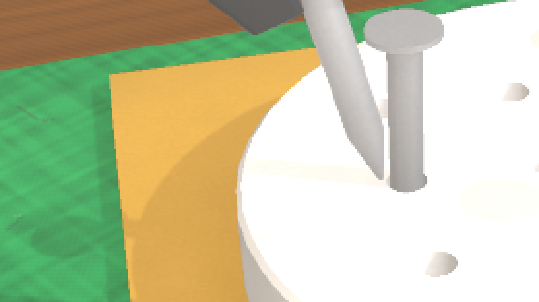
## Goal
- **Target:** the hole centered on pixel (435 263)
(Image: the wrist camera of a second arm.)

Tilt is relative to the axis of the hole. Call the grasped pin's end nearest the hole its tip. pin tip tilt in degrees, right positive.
14
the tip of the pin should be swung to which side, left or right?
left
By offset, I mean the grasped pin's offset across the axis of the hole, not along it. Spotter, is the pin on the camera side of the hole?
No
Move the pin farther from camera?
No
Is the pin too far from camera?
Yes
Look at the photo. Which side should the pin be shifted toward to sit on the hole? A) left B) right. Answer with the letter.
B
